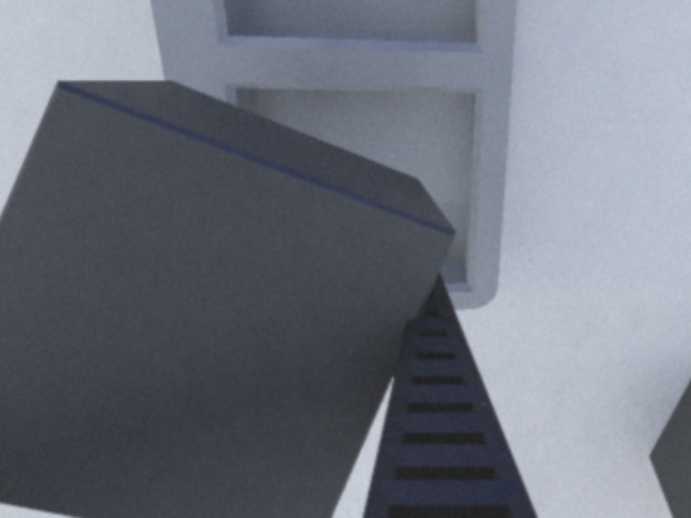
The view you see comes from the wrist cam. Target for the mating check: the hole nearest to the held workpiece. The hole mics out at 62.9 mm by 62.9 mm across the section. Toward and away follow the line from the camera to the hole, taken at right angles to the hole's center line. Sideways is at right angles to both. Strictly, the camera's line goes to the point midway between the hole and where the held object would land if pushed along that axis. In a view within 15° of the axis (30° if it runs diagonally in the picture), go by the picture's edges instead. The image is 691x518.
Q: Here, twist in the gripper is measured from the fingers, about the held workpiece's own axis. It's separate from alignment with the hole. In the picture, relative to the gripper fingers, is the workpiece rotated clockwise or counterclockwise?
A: It's rotated clockwise.

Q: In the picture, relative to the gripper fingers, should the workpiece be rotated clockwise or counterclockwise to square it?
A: It should be rotated counterclockwise.

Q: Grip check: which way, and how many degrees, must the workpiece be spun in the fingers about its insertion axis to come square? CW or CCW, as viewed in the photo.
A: CCW 24°

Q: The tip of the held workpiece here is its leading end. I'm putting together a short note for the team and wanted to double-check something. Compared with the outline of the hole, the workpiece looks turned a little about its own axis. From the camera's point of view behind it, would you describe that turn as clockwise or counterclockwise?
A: Clockwise

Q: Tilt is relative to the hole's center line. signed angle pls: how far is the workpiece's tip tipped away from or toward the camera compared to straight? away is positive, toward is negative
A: +18°

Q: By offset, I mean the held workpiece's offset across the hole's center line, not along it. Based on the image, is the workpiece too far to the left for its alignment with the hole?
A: Yes

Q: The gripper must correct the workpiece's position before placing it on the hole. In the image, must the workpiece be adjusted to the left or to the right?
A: To the right

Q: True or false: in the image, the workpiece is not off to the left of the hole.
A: False
